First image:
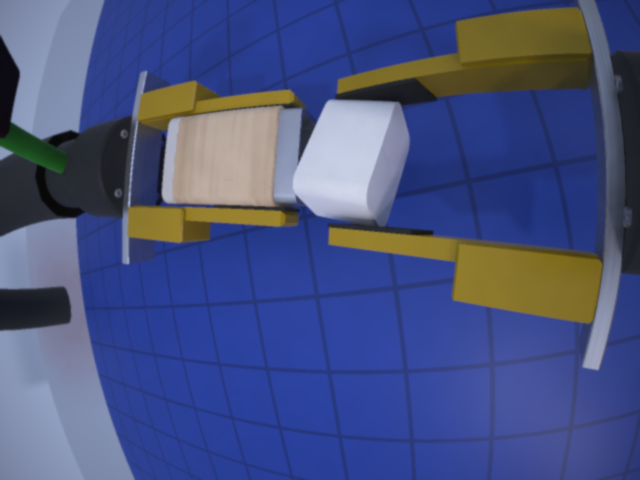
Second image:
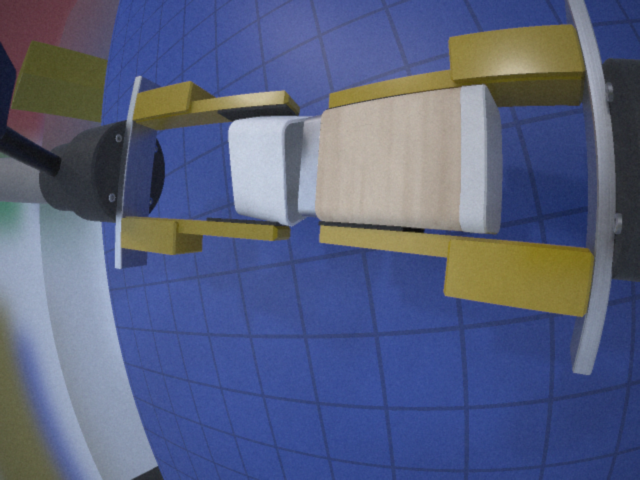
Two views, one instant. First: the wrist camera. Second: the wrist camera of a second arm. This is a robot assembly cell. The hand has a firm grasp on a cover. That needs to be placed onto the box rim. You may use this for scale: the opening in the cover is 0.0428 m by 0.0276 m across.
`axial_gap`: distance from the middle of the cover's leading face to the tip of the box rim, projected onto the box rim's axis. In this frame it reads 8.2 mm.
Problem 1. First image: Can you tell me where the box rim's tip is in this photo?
[308, 158]
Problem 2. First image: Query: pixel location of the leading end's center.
[325, 157]
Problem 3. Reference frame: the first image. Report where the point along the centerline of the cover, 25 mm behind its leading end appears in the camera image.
[380, 164]
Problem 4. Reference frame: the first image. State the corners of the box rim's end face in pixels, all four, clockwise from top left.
[302, 104], [319, 122], [314, 206], [295, 203]
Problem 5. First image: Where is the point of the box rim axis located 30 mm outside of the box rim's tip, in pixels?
[377, 160]
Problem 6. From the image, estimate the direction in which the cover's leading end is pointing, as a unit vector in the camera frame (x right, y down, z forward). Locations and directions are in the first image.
[-0.86, -0.22, 0.47]
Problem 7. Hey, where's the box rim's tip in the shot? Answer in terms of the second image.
[322, 169]
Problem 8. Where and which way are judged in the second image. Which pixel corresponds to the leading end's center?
[304, 170]
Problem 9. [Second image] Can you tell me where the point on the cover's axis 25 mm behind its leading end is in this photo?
[260, 165]
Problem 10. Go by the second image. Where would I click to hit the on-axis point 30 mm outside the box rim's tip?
[275, 173]
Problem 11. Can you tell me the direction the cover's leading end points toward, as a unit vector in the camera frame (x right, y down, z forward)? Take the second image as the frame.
[0.87, 0.21, -0.45]
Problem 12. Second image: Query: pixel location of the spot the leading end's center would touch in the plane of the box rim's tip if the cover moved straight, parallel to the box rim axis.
[318, 169]
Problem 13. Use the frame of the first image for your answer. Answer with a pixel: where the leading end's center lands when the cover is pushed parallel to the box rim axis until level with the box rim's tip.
[306, 157]
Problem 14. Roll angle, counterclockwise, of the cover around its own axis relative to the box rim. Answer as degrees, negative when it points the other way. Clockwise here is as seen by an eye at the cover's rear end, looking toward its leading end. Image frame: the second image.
-21
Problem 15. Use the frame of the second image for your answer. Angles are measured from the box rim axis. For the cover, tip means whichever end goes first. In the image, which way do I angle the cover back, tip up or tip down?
Tip up
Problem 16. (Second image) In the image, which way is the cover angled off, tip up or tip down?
Tip down
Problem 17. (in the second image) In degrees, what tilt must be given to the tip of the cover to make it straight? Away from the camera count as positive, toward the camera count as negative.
-11°
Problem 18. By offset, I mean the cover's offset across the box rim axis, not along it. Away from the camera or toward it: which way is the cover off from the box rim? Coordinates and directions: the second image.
toward
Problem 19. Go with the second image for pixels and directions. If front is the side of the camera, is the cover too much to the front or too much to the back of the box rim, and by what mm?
Too much to the front, 2 mm.
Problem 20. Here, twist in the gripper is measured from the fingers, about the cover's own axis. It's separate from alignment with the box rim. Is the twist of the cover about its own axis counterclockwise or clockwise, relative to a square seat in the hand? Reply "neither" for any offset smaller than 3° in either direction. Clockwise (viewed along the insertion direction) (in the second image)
clockwise
